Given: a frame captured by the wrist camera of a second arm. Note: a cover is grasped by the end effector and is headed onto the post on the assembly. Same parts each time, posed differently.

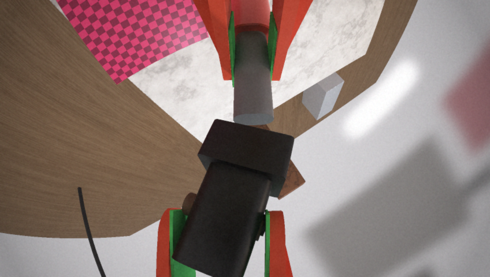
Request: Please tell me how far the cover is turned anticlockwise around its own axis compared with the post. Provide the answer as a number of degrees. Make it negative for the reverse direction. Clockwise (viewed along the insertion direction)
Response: 0
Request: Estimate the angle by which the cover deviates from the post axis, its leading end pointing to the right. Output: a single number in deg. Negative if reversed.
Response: 17
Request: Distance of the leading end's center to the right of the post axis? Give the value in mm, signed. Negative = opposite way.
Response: -0.1
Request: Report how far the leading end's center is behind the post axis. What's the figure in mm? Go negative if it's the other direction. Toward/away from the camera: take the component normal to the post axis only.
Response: -1.6
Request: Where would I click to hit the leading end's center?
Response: [253, 144]

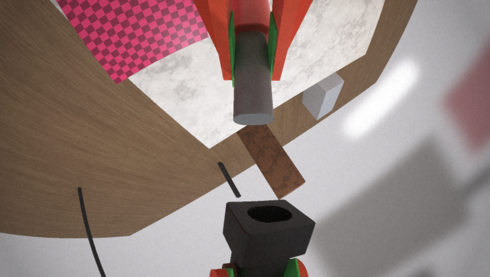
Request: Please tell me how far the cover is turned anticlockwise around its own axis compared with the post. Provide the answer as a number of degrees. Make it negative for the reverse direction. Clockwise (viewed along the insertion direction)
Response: -28
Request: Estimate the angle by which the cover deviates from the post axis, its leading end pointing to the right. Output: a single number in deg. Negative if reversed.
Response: 10
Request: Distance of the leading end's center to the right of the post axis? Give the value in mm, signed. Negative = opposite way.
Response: 4.9
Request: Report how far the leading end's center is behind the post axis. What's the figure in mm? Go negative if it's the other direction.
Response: 1.5
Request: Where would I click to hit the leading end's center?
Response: [270, 213]

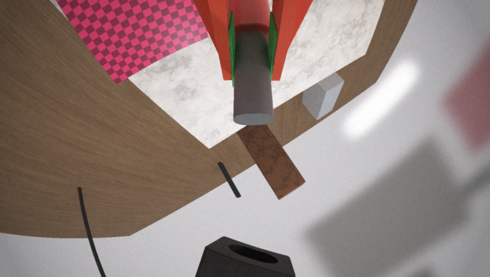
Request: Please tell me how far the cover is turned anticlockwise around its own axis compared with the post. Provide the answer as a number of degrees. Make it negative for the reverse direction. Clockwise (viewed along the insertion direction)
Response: 3
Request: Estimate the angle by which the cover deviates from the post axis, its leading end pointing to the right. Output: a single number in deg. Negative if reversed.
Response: 18
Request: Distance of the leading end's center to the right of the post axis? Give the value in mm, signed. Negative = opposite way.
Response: -0.4
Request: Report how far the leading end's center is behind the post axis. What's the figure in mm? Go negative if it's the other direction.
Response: -4.6
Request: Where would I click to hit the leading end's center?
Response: [253, 253]

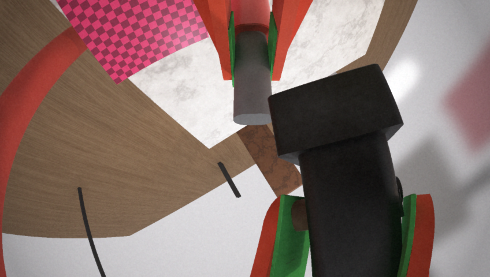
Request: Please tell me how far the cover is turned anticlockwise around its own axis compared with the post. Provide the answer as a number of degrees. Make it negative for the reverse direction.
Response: 24
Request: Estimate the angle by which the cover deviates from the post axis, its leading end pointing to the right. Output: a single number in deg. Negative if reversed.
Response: -6
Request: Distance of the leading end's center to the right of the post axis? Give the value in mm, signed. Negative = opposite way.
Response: 21.4
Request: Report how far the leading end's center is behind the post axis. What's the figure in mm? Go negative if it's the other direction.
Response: -20.1
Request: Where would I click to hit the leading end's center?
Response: [327, 98]

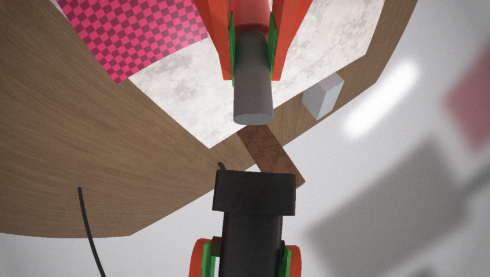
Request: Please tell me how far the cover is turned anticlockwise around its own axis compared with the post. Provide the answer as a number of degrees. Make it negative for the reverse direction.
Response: -2
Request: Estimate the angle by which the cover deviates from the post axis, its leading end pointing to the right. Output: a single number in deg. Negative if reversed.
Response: 4
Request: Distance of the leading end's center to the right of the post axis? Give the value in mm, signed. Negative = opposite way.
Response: 0.5
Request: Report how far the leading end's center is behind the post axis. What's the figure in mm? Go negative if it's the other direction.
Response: 4.5
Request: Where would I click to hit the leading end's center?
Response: [256, 178]

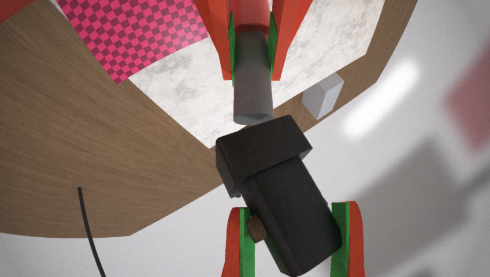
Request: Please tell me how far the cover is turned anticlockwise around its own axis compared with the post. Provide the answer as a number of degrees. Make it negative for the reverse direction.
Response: -15
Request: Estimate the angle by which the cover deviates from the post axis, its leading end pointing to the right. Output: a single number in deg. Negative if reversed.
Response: -25
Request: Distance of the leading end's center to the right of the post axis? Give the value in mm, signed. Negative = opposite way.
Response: -0.9
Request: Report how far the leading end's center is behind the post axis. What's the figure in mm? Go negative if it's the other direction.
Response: -3.0
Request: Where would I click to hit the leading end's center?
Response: [251, 141]

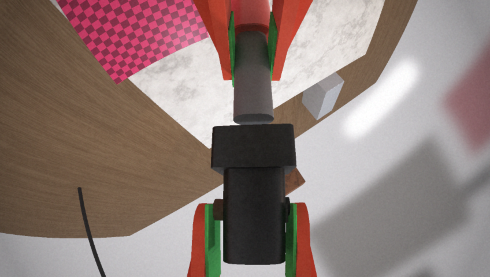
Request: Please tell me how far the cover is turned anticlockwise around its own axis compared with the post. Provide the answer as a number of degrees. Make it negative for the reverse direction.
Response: 0
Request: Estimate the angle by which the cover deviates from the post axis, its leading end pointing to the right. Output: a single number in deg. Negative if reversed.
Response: 0
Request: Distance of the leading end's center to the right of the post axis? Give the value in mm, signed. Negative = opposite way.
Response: 0.0
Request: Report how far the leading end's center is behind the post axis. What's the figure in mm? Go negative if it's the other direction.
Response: 0.0
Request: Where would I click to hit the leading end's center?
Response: [253, 135]

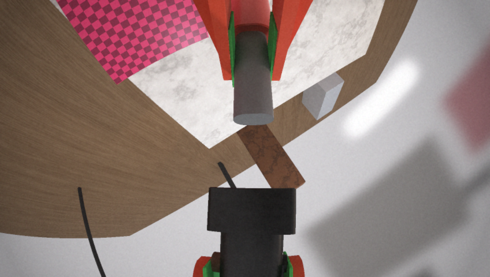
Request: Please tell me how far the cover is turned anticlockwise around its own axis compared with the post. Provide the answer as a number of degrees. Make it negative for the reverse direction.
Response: 4
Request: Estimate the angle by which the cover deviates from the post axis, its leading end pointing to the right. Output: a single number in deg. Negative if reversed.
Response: 2
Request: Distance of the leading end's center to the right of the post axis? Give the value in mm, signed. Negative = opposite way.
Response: 0.0
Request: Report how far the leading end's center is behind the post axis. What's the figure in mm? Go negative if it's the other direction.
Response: 0.0
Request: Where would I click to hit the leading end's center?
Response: [254, 190]
